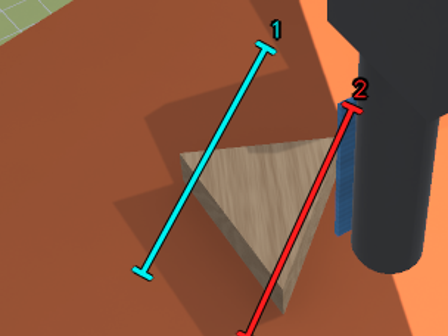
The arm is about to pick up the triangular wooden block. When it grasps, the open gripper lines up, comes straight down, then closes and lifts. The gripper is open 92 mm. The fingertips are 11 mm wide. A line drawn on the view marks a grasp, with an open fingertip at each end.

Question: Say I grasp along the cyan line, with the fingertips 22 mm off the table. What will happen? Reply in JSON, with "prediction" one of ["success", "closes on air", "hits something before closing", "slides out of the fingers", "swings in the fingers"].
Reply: {"prediction": "closes on air"}
